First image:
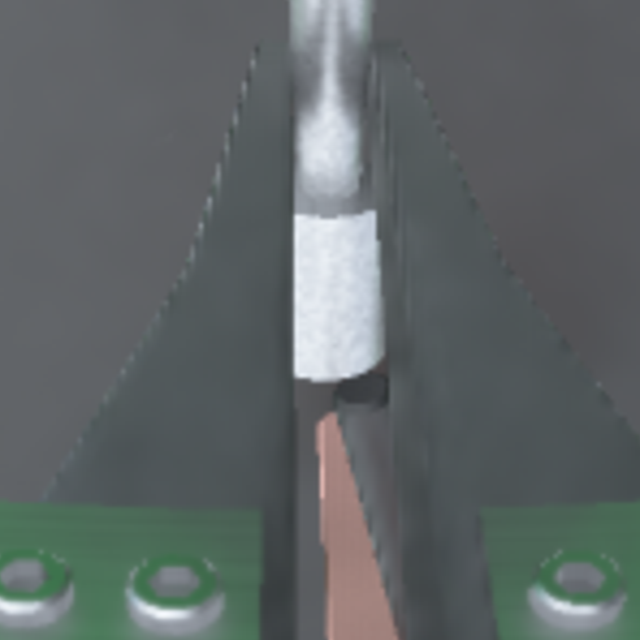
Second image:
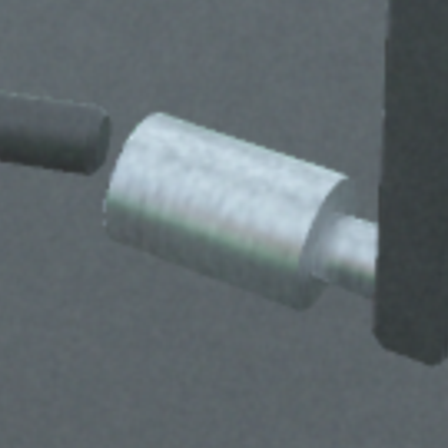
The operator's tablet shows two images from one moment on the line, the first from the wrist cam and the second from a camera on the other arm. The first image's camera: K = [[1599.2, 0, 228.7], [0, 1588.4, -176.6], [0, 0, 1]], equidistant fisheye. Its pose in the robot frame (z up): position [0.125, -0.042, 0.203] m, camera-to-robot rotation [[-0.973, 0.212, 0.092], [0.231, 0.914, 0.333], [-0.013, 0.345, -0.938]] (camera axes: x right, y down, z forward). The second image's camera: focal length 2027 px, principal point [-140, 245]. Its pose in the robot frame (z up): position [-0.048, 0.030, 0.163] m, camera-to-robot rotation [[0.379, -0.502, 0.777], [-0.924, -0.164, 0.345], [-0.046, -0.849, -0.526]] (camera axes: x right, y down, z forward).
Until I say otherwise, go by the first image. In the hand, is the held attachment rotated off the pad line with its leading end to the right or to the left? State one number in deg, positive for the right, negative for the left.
0
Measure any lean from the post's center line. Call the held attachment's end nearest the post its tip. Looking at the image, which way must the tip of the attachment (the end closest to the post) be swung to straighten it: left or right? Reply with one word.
right
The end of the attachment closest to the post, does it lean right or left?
It leans left.
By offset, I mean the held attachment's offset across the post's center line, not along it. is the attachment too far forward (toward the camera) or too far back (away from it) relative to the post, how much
too far back, 6.5 mm
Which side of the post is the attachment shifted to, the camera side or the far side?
The far side, 6.5 mm.
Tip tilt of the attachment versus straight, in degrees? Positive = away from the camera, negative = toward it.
-3°
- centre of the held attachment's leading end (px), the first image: [323, 345]
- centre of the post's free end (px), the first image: [362, 388]
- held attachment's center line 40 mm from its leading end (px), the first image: [330, 52]
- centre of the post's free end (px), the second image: [103, 142]
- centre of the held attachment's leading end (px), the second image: [136, 177]
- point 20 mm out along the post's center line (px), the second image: [284, 169]
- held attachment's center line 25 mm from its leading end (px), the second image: [343, 251]
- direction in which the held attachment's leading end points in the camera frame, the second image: [-0.82, -0.33, 0.47]
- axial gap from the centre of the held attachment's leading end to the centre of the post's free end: 2.9 mm
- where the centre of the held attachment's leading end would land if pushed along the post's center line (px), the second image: [112, 173]
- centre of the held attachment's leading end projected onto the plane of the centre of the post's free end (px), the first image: [328, 362]
